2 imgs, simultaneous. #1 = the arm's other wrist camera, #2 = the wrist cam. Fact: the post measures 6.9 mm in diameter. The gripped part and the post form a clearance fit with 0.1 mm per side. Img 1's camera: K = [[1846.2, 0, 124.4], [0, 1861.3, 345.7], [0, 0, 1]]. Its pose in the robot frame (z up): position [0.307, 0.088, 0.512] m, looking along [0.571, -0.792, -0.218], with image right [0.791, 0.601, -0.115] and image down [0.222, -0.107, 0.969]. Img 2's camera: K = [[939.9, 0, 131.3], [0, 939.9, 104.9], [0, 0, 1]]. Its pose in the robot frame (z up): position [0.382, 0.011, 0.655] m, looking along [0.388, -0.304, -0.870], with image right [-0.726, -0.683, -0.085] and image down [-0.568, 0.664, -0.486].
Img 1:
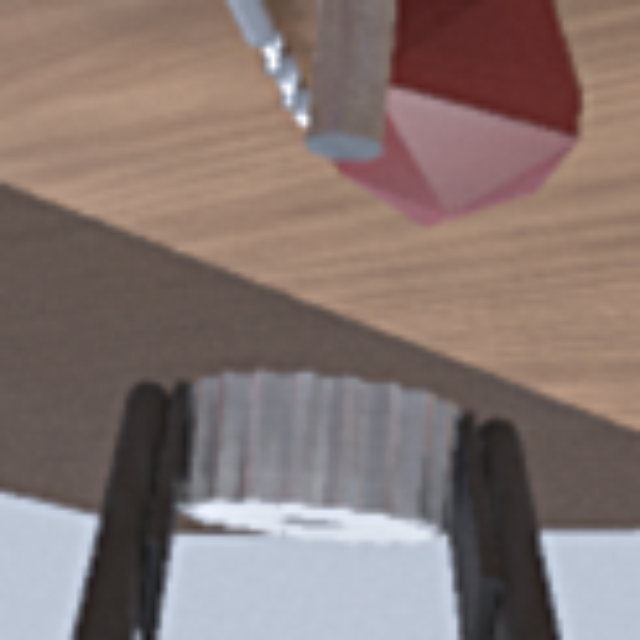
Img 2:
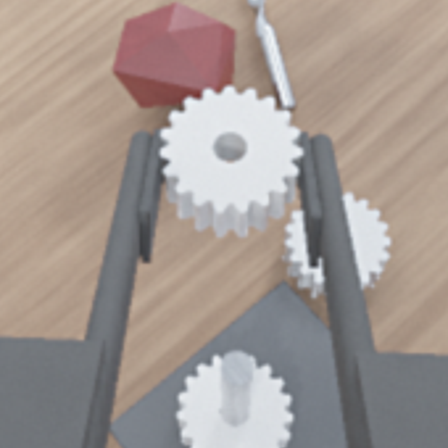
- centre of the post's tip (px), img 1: [343, 147]
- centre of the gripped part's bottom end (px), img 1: [323, 400]
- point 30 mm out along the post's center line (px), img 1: [311, 486]
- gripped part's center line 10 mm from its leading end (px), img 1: [315, 495]
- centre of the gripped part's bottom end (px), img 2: [230, 175]
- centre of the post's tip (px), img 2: [237, 367]
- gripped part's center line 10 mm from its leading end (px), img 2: [230, 153]
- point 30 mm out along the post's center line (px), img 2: [239, 326]
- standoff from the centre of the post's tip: 15.1 mm
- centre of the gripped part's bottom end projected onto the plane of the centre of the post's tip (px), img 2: [229, 203]
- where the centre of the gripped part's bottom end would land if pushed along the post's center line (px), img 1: [336, 262]
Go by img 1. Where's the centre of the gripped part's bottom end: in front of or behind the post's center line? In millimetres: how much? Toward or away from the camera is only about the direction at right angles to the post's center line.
36.7 mm behind
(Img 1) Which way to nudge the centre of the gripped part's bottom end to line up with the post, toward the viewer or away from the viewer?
toward
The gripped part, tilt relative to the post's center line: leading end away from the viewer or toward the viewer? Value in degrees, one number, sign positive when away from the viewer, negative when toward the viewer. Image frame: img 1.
-1
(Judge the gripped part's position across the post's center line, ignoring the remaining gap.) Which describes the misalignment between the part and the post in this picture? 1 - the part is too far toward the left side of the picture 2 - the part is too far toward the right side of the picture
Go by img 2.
1
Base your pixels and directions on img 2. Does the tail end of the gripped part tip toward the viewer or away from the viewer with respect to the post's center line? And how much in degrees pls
1° away
